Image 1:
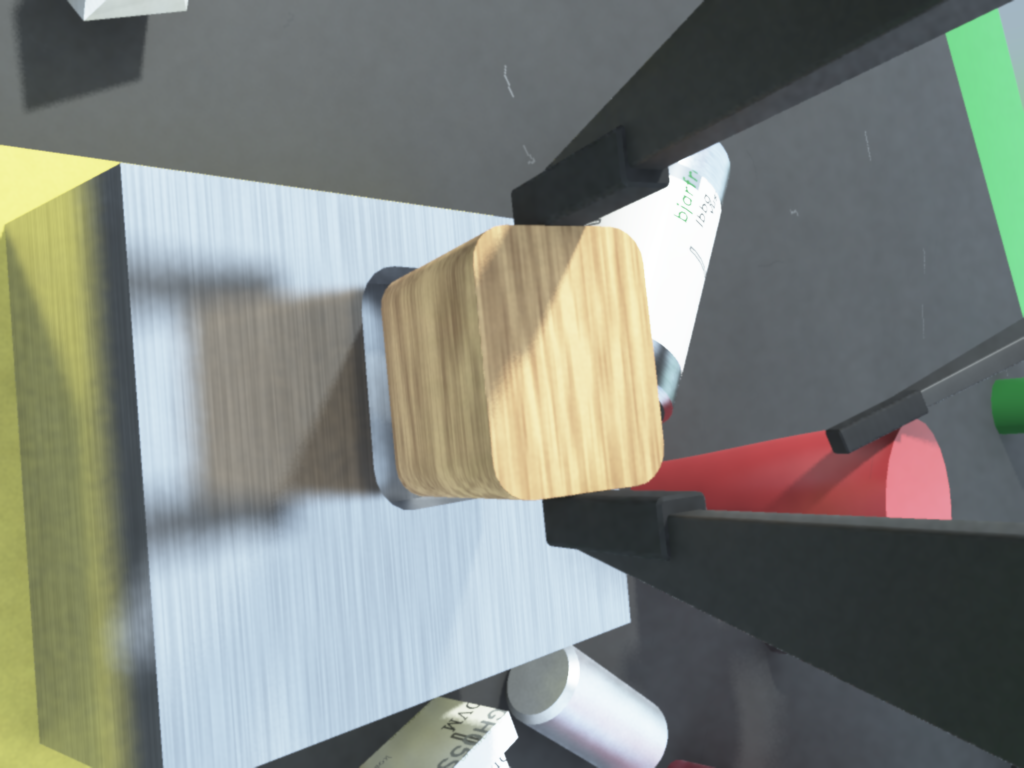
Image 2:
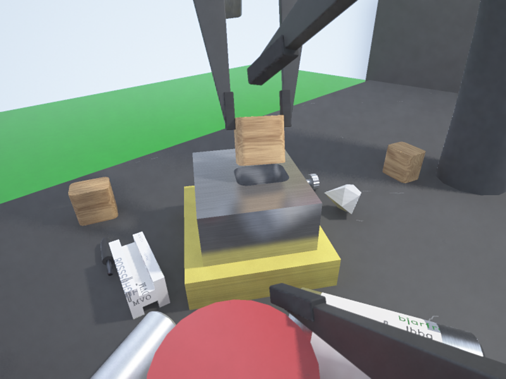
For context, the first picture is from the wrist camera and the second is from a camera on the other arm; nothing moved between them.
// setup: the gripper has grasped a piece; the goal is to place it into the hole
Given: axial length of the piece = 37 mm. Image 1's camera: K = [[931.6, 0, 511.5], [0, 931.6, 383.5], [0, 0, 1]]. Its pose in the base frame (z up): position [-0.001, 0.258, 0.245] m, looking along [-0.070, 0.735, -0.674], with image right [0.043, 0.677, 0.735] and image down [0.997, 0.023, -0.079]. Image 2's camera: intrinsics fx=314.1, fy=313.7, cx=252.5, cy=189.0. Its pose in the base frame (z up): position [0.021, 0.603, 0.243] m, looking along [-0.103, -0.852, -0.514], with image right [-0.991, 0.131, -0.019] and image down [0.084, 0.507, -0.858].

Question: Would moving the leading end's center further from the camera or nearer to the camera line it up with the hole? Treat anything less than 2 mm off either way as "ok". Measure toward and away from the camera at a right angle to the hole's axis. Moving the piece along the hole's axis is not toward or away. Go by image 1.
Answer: further
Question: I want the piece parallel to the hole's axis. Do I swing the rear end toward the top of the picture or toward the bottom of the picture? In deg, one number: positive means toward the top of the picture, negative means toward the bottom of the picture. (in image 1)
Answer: -2.6
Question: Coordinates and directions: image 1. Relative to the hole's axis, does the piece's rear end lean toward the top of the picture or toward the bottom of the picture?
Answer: up
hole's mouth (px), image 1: [439, 385]
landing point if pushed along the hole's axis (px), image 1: [428, 386]
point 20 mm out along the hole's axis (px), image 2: [260, 152]
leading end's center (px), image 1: [464, 382]
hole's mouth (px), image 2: [260, 174]
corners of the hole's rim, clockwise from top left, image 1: [358, 263], [493, 273], [511, 492], [377, 516]
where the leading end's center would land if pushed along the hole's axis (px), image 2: [260, 172]
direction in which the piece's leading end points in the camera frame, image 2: [0.05, 0.98, 0.19]
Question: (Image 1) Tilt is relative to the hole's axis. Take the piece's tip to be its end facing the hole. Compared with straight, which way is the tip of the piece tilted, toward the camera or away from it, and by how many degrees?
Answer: Away from the camera, 19.8°
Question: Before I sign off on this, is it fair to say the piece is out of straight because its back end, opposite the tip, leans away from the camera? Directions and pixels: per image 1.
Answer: No
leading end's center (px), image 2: [260, 162]
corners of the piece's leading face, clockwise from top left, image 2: [235, 162], [277, 159], [286, 162], [239, 166]
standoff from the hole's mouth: 9.2 mm
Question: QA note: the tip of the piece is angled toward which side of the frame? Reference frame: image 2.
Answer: Right
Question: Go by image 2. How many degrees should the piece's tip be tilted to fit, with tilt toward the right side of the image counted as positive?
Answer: -2.4°
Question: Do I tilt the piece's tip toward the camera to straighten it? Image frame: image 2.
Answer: No.
